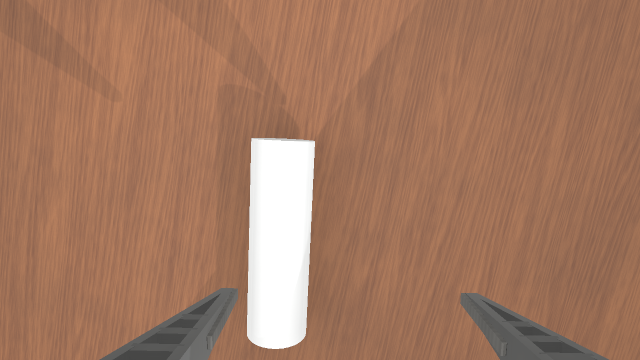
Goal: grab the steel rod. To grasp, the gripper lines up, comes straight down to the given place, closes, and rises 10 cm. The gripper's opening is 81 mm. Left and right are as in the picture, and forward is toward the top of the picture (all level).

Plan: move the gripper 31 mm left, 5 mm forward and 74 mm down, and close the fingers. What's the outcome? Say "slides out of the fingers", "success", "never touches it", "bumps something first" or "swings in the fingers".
success

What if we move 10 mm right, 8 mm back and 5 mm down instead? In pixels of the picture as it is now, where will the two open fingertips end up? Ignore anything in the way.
(267, 307) and (479, 312)

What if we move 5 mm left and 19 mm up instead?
(210, 319) and (467, 324)

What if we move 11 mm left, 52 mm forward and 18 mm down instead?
(216, 148) and (422, 152)

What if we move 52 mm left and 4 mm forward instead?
(95, 281) and (316, 285)
